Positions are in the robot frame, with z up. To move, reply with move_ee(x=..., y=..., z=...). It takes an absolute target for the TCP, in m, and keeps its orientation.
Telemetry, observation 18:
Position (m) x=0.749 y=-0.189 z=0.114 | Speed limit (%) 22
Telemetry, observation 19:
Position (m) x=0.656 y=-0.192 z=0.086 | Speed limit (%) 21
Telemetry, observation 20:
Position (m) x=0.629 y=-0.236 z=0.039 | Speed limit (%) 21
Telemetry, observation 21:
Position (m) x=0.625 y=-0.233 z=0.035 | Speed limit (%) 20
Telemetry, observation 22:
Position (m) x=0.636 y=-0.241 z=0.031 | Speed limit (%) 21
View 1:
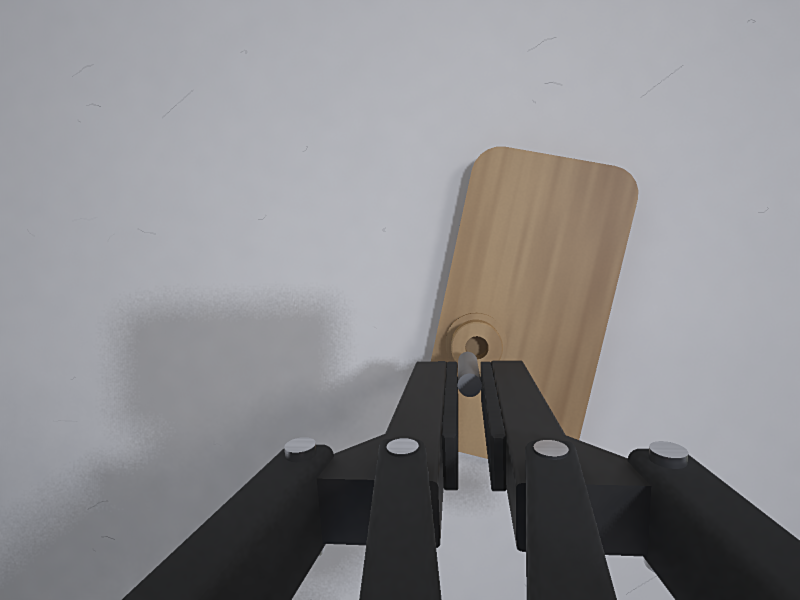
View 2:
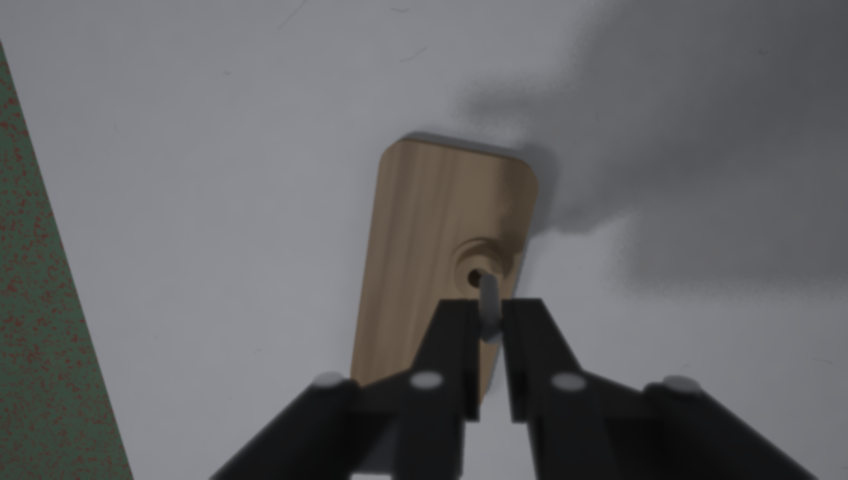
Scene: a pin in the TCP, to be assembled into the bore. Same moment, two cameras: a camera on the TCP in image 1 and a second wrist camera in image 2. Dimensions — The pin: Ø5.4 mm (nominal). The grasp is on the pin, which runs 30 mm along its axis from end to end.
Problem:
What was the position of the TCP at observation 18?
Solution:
x=0.749 y=-0.189 z=0.114
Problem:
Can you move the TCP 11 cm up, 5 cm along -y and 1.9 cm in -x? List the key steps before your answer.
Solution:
Now at x=0.636 y=-0.241 z=0.031
Move by x=-0.019 y=-0.050 z=0.110
x: 0.636 - 0.019 = 0.617
y: -0.241 - 0.050 = -0.291
z: 0.031 + 0.110 = 0.141
=> move_ee(x=0.617, y=-0.291, z=0.141)
